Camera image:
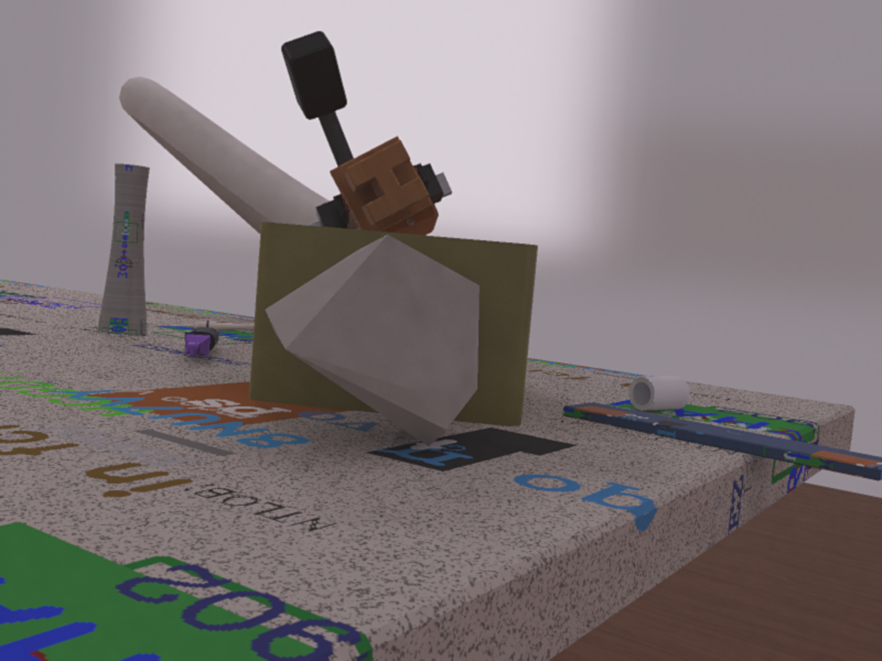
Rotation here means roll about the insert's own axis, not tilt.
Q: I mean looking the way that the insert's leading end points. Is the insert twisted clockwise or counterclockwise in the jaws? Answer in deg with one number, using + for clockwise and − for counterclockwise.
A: 6
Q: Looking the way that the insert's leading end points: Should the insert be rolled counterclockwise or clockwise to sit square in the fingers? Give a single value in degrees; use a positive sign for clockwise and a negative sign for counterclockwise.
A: -6
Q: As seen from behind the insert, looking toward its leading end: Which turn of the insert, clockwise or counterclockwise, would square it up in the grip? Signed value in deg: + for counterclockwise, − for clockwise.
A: 6
